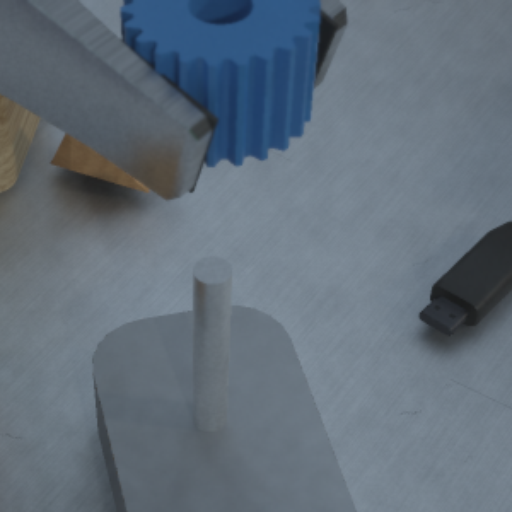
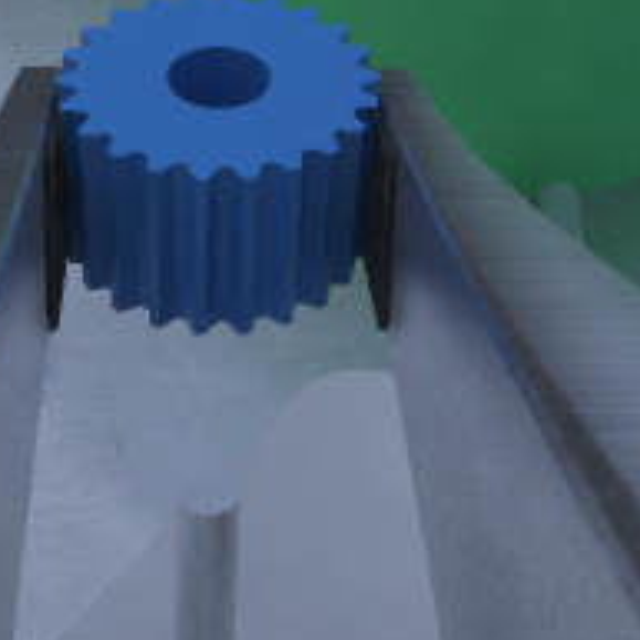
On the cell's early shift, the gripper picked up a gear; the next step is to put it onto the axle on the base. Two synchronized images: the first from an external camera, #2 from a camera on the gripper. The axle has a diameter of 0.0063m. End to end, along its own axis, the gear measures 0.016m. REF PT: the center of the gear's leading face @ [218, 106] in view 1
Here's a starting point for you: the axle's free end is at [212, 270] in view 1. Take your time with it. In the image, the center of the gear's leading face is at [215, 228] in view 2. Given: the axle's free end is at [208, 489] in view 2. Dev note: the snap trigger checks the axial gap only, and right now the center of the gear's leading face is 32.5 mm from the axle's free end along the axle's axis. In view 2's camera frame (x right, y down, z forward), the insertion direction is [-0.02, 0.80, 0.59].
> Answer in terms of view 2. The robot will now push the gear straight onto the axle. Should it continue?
Yes. It's lined up and straight, so push it straight on.
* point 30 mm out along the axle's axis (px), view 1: [215, 117]
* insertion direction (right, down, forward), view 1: [0.01, 0.63, 0.77]
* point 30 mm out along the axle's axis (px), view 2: [212, 255]
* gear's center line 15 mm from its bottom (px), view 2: [218, 86]
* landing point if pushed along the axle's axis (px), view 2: [210, 484]
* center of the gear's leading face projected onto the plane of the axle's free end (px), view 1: [214, 272]
